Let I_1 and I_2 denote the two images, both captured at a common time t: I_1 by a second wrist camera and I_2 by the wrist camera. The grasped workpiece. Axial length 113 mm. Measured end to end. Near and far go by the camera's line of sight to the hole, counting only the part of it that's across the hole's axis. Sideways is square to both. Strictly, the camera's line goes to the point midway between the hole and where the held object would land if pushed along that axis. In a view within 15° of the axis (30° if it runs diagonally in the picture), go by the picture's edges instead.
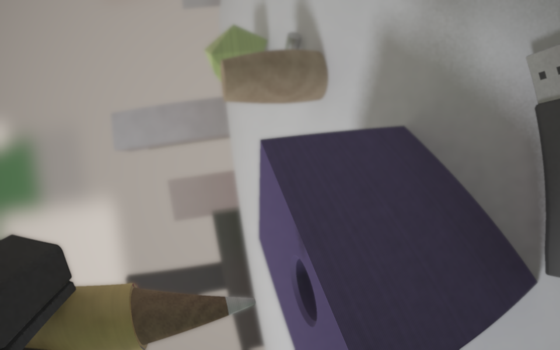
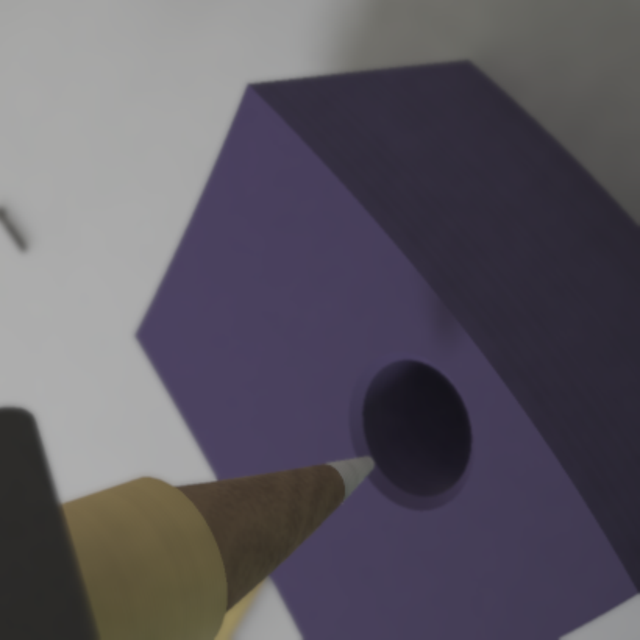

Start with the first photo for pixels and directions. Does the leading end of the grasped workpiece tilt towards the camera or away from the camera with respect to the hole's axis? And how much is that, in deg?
away, 5 degrees
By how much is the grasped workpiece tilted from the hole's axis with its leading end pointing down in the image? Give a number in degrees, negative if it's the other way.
+1
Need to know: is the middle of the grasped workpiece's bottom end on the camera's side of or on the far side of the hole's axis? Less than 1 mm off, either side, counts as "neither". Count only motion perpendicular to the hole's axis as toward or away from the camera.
camera's side
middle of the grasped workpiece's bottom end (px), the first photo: (255, 300)
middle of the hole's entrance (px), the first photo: (302, 291)
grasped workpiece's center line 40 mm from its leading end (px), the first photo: (87, 318)
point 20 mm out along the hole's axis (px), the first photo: (224, 308)
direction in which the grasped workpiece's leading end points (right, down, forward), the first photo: [0.95, -0.09, 0.31]
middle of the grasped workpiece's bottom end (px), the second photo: (368, 463)
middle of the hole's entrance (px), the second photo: (408, 433)
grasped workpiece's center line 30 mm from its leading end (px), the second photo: (132, 578)
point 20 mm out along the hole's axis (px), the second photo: (288, 500)
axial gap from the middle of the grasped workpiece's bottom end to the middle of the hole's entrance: 12 mm
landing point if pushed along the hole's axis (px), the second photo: (436, 421)
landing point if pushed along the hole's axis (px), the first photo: (306, 288)
